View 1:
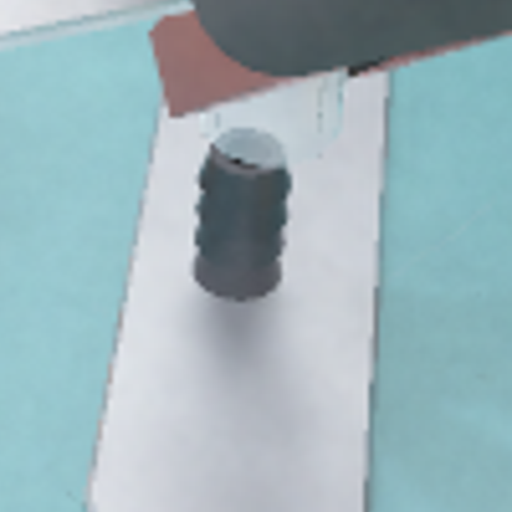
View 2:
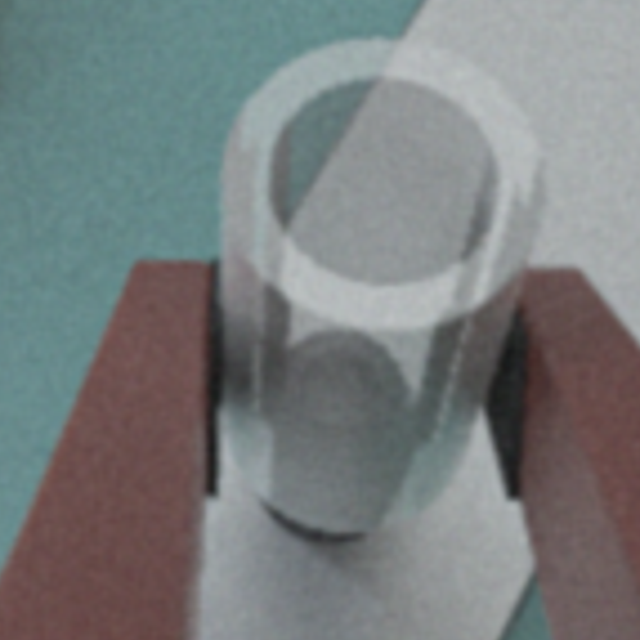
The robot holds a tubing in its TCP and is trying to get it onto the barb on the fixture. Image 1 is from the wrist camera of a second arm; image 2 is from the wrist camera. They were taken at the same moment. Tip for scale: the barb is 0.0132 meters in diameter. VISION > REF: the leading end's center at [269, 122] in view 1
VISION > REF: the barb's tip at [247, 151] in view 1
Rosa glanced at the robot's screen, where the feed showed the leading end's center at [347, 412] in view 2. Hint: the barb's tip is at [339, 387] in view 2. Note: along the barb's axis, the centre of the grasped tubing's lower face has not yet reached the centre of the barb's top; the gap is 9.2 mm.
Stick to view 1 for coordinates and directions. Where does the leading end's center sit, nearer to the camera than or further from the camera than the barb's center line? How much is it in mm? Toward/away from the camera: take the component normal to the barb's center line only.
nearer, 4.8 mm
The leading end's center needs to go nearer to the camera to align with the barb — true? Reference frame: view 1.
no
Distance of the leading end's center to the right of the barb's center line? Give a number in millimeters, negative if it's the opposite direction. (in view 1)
2.6
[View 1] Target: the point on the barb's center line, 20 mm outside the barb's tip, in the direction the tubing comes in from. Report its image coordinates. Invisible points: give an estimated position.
[257, 34]
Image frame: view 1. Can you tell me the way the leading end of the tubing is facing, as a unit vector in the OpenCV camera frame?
[-0.04, 0.77, 0.64]
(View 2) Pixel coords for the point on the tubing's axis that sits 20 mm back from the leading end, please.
[363, 310]
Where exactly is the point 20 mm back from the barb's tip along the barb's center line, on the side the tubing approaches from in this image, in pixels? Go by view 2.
[353, 289]
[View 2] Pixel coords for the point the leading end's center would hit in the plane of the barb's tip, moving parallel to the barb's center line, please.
[341, 451]
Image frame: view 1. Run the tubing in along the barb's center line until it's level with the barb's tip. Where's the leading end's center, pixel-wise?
[264, 175]
